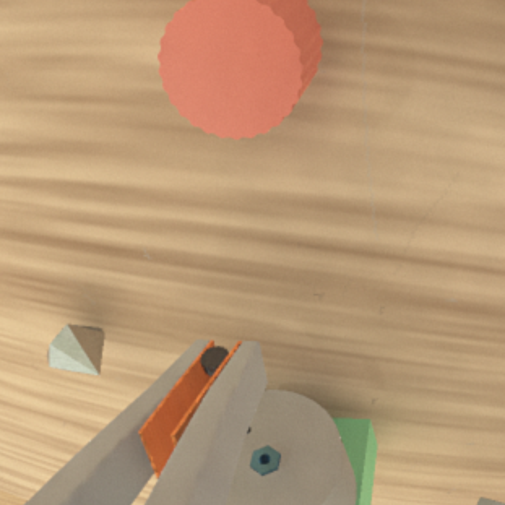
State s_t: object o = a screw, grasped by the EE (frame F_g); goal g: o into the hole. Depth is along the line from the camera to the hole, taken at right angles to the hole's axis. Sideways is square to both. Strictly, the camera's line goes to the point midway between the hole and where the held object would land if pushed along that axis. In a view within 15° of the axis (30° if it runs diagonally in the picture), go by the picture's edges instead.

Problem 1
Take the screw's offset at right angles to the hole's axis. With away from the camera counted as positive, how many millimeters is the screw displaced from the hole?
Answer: 5 mm
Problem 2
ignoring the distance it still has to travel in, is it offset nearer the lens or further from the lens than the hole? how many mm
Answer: further from the lens, 5 mm
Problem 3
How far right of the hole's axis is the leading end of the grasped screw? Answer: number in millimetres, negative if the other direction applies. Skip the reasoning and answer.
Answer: 0
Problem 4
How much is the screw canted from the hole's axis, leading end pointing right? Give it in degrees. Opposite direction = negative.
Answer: -3
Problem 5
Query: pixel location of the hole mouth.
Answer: [264, 459]
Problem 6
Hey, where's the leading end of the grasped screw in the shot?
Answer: [246, 430]
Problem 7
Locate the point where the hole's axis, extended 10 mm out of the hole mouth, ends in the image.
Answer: [253, 439]
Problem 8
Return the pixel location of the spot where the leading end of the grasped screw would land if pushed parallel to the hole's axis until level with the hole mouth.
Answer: [255, 446]
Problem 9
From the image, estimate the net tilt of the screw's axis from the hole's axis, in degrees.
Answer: 4°
